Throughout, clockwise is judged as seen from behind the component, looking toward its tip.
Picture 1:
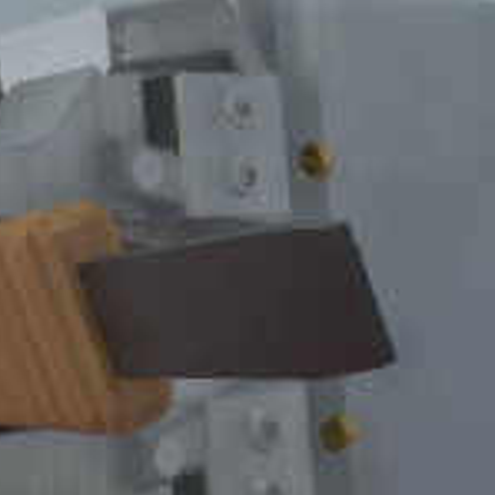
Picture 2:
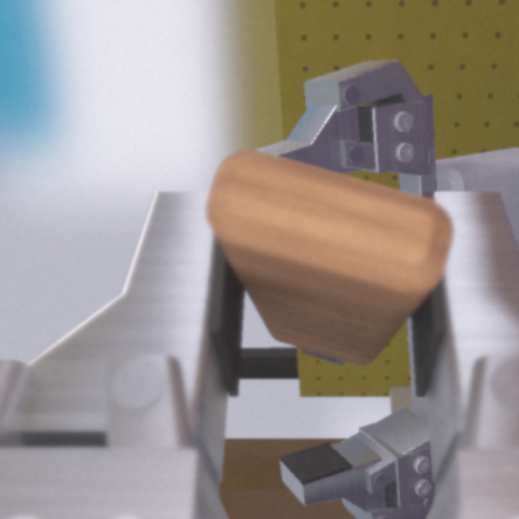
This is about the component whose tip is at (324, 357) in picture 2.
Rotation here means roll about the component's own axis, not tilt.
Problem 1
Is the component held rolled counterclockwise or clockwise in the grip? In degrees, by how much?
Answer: 16° clockwise
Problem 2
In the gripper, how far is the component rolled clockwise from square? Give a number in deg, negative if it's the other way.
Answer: 16
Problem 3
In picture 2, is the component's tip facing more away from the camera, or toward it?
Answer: Away
